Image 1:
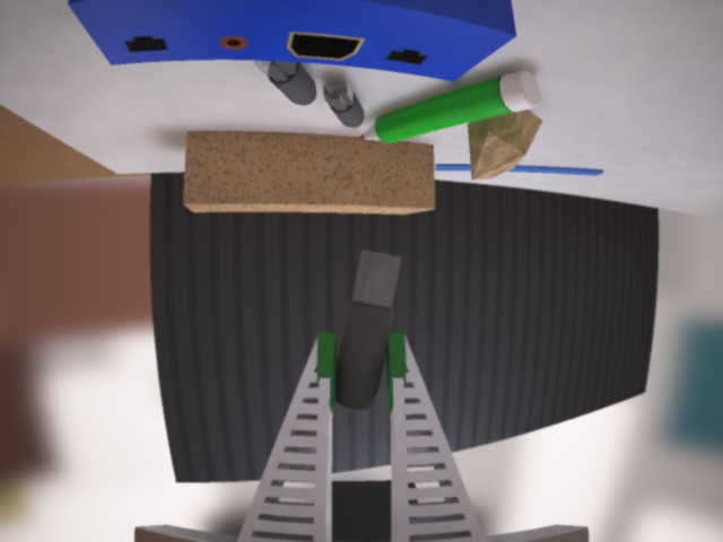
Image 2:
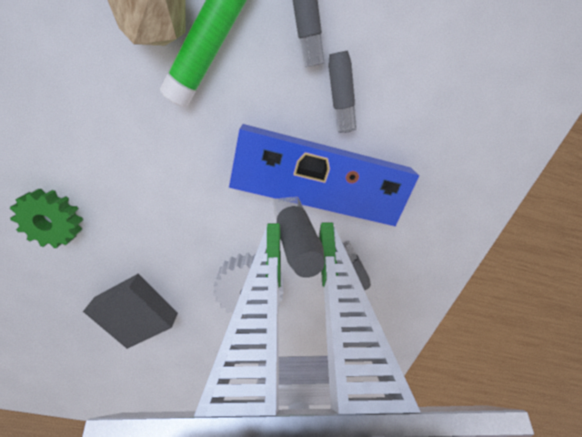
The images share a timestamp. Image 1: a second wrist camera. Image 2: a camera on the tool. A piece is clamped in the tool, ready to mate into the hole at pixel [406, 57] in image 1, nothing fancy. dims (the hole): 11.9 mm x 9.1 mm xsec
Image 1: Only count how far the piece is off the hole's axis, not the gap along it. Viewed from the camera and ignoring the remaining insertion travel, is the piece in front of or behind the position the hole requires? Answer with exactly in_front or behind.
in_front
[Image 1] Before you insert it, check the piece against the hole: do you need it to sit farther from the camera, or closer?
Farther
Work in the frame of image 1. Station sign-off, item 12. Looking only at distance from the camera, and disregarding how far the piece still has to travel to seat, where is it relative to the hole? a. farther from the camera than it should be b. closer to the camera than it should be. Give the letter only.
b
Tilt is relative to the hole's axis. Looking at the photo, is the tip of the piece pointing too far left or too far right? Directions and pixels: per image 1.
It's pointing too far right.
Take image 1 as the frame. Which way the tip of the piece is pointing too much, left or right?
It points too much to the right.
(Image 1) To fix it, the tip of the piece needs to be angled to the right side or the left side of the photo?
It needs to be angled to the left side.
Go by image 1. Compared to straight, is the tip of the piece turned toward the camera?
No
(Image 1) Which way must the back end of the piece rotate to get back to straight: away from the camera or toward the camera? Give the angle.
Away from the camera, 4°
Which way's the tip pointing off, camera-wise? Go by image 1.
Away from the camera.
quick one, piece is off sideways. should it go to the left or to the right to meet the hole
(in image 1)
to the right
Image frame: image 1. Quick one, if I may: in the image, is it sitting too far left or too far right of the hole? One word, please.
left
